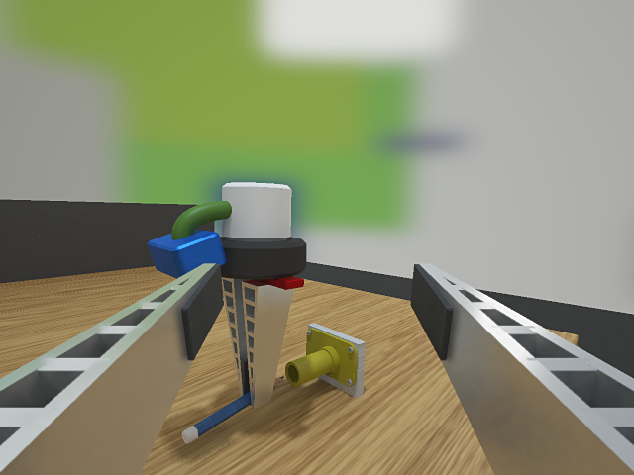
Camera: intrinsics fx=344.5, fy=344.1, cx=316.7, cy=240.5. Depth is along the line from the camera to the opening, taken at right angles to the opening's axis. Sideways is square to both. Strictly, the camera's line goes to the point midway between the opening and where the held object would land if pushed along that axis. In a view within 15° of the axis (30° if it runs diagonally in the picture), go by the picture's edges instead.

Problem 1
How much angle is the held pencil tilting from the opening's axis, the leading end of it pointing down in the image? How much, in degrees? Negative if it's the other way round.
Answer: -9

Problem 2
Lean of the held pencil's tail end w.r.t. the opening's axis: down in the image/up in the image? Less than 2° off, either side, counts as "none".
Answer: down

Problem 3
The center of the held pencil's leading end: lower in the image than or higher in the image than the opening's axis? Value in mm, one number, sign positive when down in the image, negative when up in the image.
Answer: -1

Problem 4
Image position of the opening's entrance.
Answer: (292, 374)

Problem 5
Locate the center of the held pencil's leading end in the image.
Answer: (283, 376)

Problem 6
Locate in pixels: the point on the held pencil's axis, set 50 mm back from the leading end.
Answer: (236, 405)

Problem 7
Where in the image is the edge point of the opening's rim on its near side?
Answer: (297, 372)

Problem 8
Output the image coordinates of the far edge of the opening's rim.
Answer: (288, 376)

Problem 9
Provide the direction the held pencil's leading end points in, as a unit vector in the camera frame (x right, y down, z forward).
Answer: [0.70, -0.21, 0.68]

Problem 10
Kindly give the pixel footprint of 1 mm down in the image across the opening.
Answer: 1.1

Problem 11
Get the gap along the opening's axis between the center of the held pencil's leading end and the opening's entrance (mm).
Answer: 10 mm

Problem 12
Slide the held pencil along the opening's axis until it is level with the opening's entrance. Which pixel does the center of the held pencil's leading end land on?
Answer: (292, 373)

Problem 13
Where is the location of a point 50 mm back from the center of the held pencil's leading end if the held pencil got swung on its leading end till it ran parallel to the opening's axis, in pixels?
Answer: (235, 396)

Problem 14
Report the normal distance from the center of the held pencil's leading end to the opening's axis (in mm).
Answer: 1 mm
